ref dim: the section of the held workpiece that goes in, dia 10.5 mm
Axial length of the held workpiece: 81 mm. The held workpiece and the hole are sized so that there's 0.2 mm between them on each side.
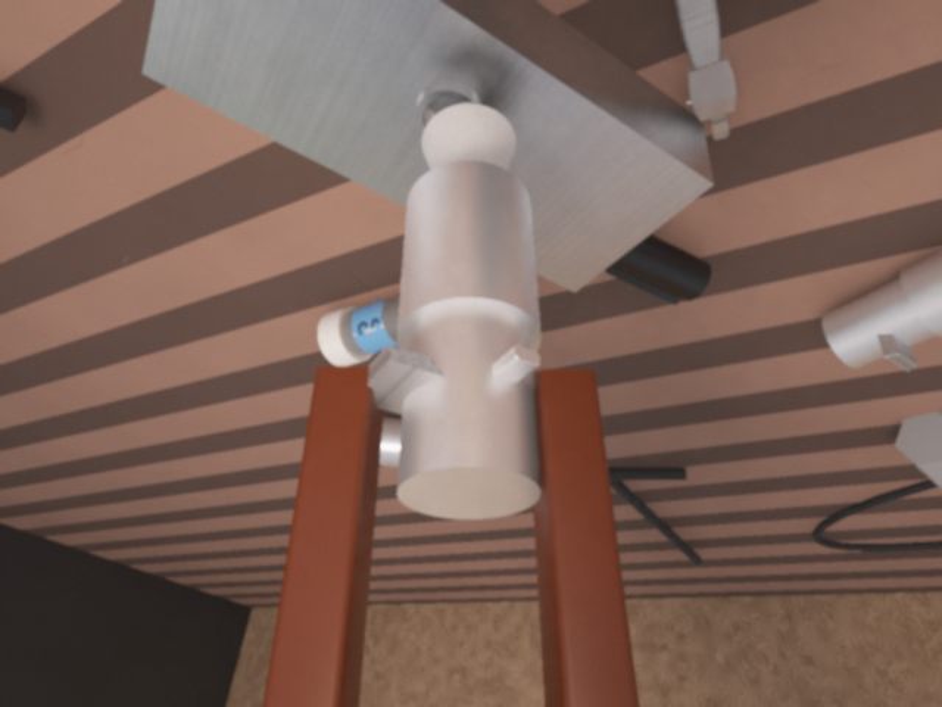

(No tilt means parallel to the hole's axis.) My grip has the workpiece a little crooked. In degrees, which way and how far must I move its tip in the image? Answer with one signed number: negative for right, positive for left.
-5°

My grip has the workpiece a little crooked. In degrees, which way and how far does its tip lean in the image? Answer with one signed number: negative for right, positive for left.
5°

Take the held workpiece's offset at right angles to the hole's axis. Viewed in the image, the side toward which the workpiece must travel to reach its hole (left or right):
Left

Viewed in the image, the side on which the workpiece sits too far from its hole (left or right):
Right

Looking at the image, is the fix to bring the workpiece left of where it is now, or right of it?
The fix is to bring it left.

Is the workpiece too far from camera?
No
